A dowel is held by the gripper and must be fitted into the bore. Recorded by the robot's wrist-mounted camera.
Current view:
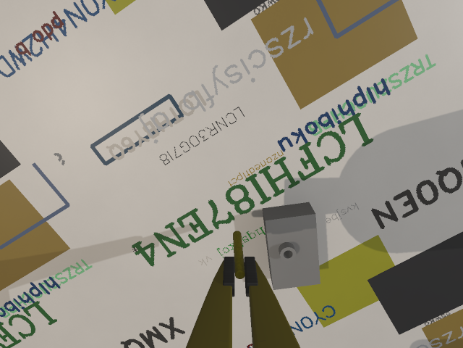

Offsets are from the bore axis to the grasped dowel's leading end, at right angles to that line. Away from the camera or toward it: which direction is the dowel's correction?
Away from the camera.
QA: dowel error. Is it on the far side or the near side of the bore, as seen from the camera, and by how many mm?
Near side, 21.0 mm
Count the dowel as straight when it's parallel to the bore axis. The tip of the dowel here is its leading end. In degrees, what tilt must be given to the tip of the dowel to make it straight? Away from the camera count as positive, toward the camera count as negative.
+3°
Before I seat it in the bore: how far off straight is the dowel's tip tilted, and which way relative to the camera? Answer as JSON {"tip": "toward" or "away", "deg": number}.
{"tip": "toward", "deg": 3}
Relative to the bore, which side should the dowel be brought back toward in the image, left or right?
Right
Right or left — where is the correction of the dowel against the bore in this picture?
Right
